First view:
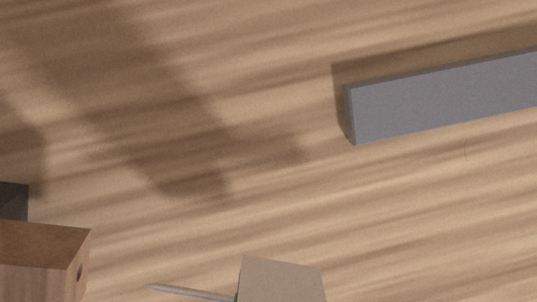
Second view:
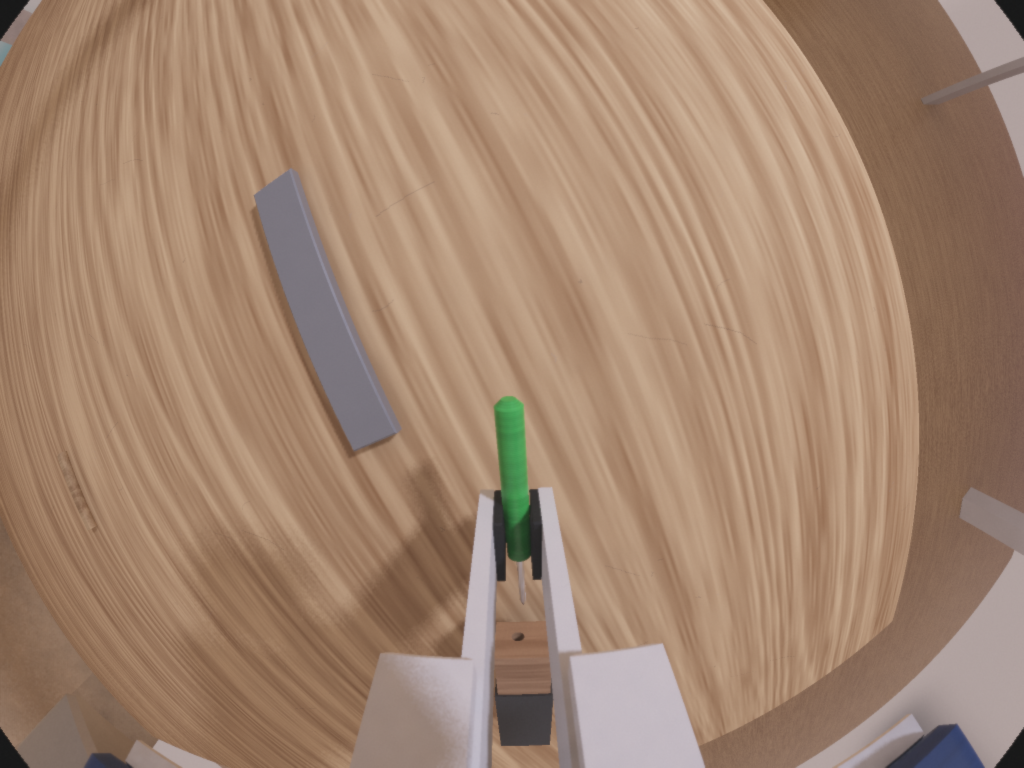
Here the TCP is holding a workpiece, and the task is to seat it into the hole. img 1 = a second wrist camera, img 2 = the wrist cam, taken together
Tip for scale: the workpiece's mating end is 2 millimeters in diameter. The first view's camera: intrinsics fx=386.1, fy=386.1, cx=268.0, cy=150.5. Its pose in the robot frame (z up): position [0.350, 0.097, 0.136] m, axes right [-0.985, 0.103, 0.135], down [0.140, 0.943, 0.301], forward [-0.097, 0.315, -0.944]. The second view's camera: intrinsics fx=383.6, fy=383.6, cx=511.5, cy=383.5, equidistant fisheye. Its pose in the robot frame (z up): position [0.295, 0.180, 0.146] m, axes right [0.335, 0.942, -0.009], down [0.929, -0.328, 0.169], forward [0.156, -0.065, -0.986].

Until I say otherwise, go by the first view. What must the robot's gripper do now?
Tilt the workpiece's tail end 4.6° up in the image and 9.1° away from the camera, pivoting on its tip. Move the workpiece 1.4 mm up in the image and 1.5 mm towards the camera. Then guide it straight in.
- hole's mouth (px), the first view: (79, 272)
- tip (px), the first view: (144, 284)
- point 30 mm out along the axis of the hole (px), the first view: (208, 284)
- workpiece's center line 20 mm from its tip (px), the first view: (226, 298)
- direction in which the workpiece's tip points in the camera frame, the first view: [-0.98, -0.18, -0.01]
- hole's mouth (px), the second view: (518, 636)
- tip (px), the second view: (523, 604)
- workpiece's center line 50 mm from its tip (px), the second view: (513, 473)
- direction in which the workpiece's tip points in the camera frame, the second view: [0.06, 0.94, 0.34]
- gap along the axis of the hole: 14.8 mm
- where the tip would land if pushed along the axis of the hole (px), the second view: (524, 635)
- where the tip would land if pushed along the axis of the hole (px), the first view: (79, 278)
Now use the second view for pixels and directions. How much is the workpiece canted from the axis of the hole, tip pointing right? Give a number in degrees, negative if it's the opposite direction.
+1.8
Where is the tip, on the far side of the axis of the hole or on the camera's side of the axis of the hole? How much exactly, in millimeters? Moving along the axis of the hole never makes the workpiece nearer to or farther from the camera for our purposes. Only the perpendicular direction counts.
far side, 0.3 mm
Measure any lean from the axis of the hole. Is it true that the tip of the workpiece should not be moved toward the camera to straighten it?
No
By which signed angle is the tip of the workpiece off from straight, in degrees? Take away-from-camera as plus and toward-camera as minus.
+10.0°
